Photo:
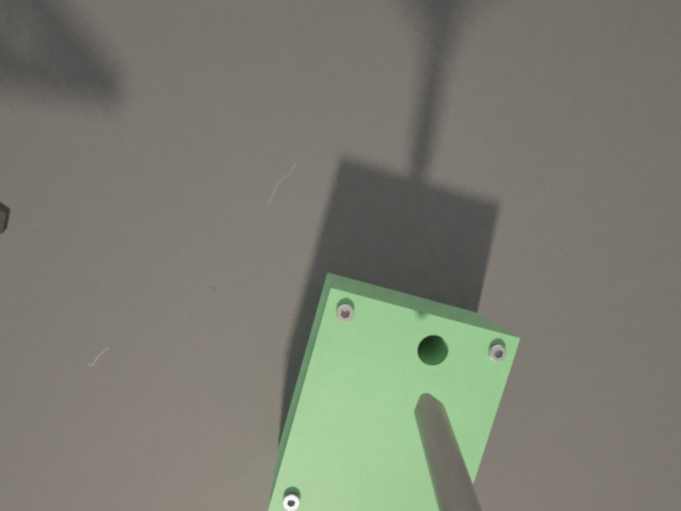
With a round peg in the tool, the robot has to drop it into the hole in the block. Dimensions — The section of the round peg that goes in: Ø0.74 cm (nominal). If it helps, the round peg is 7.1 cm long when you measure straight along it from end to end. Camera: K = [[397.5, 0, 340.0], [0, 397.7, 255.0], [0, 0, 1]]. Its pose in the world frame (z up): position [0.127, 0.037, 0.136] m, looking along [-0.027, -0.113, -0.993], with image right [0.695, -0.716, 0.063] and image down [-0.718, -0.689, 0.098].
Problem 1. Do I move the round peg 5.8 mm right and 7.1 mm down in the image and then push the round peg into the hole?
Not yet. That move goes the wrong way. Tilt the round peg's tail end 3 deg right and 16 deg up in the image, pivoting on its tip. Move the round peg 5.8 mm right and 7.1 mm up in the image. Then push it straight in.
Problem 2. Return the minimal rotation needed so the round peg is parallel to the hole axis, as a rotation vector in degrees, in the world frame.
[-9, 13, 0]
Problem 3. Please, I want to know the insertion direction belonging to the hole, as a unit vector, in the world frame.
[0.00, 0.00, -1.00]
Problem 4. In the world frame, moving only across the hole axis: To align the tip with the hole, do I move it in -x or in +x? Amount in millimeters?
9.2 mm +x
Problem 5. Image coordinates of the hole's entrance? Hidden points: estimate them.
(432,350)
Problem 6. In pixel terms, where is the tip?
(425,398)
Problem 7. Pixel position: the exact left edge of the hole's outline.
(417,350)
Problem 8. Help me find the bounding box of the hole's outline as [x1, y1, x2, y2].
[417, 334, 448, 365]
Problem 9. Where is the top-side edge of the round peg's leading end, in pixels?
(426,392)
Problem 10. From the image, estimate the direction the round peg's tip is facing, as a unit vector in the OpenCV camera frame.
[-0.02, -0.36, 0.93]
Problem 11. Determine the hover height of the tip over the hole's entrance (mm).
14.1
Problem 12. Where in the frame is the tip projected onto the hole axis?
(449,369)
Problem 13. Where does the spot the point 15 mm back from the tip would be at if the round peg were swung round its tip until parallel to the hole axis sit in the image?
(445,431)
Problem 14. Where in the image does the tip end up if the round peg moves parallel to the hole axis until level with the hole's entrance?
(411,375)
